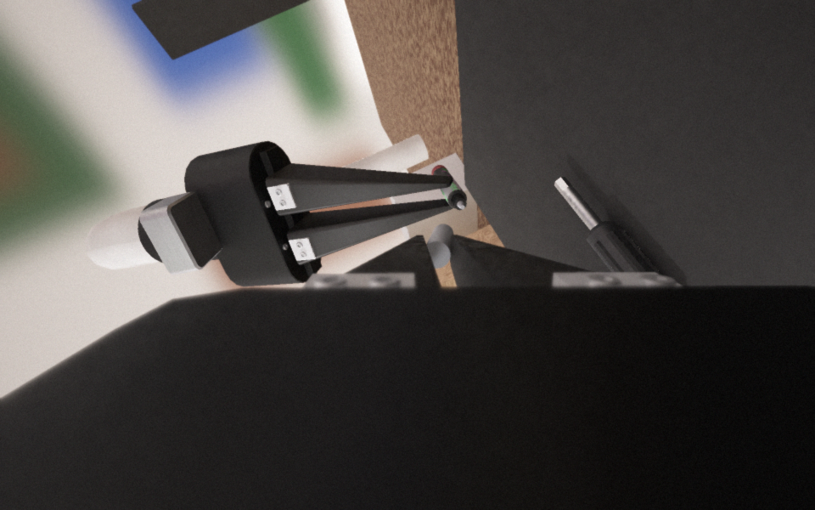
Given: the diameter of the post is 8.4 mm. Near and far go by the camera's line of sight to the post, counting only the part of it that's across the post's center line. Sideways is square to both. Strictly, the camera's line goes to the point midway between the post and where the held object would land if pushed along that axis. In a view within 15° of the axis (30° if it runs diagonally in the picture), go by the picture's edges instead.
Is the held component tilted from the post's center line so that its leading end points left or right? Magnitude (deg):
5° right

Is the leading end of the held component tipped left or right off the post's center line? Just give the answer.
Right

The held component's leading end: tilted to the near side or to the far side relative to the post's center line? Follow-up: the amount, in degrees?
18° to the far side

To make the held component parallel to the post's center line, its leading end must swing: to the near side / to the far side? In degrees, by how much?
18° to the near side

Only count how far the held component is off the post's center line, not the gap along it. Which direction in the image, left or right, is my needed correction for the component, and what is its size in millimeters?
Right, 16.6 mm

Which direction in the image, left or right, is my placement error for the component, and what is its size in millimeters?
Left, 16.6 mm

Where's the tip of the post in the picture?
(462, 207)

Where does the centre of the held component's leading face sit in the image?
(443, 234)

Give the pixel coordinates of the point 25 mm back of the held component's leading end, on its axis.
(440, 242)

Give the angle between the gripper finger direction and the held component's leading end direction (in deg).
8

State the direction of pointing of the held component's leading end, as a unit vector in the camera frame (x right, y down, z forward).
[0.13, -0.20, 0.97]

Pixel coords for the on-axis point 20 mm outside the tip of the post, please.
(470, 218)

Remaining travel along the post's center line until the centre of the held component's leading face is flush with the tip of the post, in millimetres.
26.6 mm

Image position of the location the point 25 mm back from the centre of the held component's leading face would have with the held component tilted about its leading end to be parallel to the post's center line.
(452, 253)

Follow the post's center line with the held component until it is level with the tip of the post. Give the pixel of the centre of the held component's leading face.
(435, 217)
